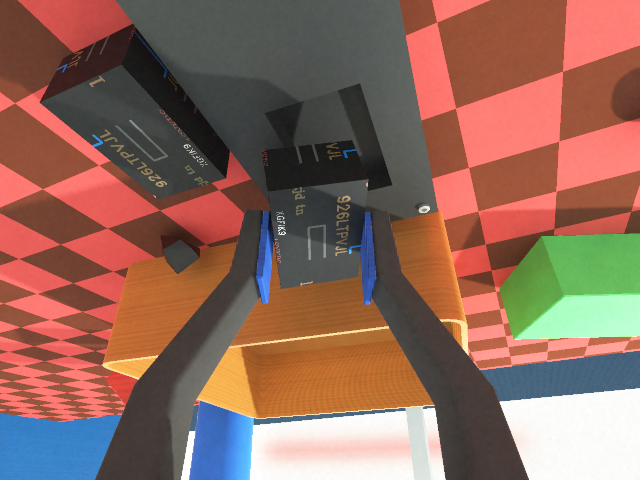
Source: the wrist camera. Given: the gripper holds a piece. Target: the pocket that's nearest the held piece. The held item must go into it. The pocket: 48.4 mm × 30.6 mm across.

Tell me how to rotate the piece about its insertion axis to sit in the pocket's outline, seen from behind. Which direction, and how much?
Counterclockwise, 20.4 degrees
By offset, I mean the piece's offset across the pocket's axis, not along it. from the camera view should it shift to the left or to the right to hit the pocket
to the right
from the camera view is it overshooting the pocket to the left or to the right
to the left
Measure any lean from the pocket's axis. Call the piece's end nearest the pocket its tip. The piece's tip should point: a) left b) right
b
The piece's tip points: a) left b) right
a
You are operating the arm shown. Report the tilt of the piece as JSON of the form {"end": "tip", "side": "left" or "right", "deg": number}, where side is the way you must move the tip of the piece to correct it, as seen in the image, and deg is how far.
{"end": "tip", "side": "right", "deg": 9.7}
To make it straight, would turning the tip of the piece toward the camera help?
Yes
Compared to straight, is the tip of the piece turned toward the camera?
No
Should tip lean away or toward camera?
toward
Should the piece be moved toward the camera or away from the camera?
toward the camera
